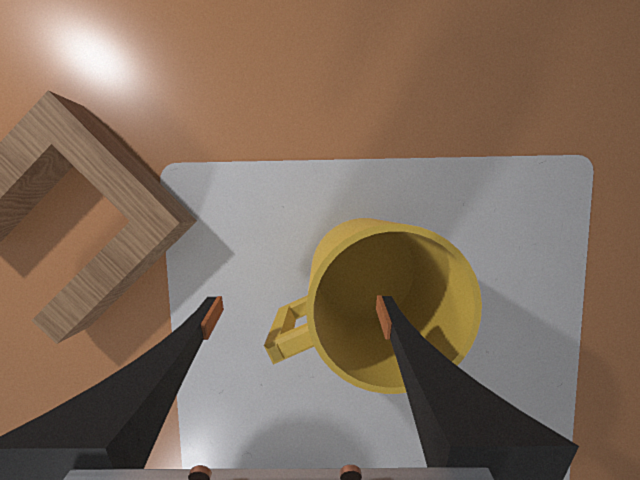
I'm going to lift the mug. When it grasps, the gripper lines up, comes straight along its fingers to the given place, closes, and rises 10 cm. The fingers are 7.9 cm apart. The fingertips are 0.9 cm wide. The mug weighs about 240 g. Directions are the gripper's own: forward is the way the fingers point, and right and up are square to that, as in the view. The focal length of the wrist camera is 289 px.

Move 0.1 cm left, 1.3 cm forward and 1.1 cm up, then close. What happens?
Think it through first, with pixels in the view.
Open fingertips: [226, 271] and [371, 270]
Their height above the table: 7.3 cm
Way in: clear.
The fingers overlap it by 2.2 cm from their tips.
Width at the pads: 0.6 cm
Once gripped, the pads press on it about 5° from head-on.
Weight: about 240 g
Center of mass: [365, 286]
The pads can hold that.
Answer: It's held firmly, and lifts cleanly.

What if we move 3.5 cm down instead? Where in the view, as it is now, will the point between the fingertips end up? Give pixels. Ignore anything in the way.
[301, 356]

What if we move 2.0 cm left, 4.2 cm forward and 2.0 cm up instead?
[272, 237]
